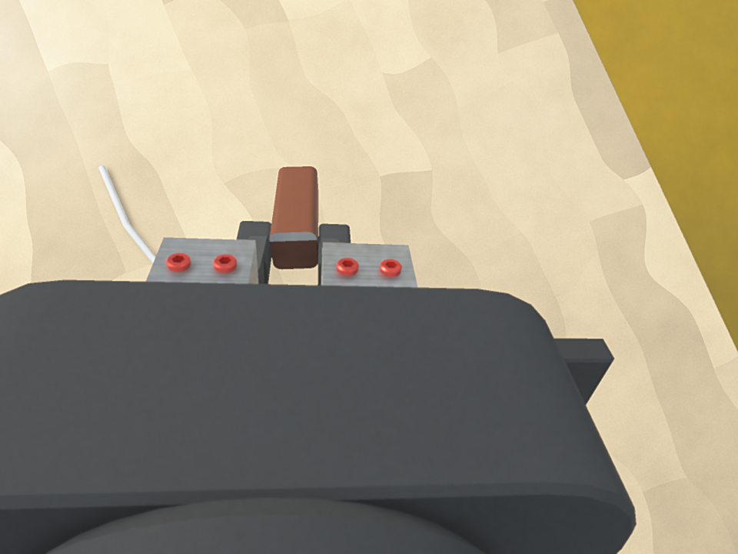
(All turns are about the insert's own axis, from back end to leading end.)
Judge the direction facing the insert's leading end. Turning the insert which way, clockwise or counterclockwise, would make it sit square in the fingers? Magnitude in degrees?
4.6° counterclockwise
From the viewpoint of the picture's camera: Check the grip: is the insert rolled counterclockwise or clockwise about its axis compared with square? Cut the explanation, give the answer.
counterclockwise
